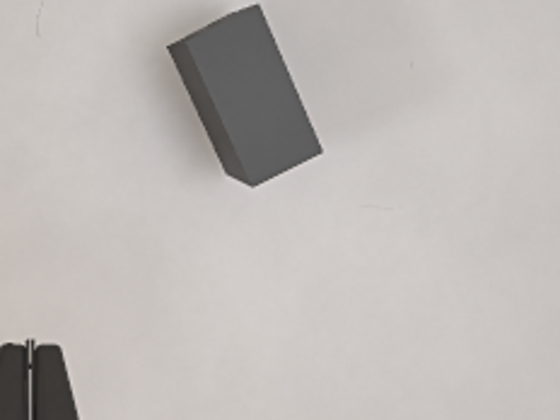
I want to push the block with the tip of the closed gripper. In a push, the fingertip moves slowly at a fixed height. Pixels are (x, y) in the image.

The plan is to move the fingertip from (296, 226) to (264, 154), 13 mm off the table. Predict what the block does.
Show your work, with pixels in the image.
In the image, it goes mostly up.
The center of mass is at (241, 96). Projected to the push's height, it's at (236, 96).
The push's line passes through the center of mass.
Pushing up, through the center of mass, slides it with almost no turn.
Answer: It slides along with almost no turn.
